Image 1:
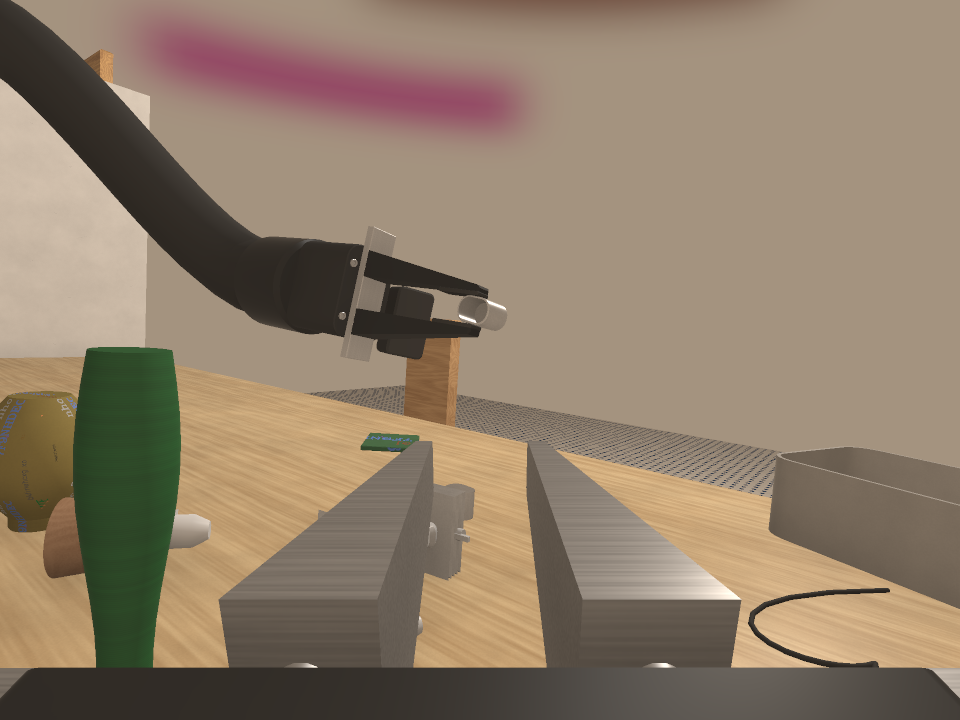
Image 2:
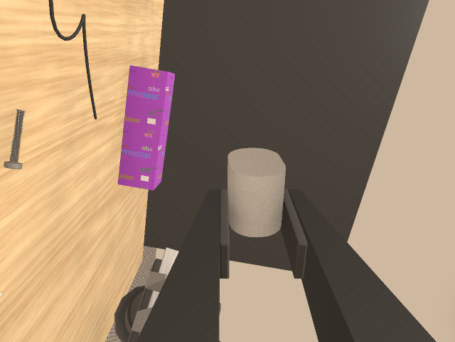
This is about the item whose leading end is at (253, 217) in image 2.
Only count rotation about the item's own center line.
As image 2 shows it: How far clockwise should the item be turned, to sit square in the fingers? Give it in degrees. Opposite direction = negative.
+4
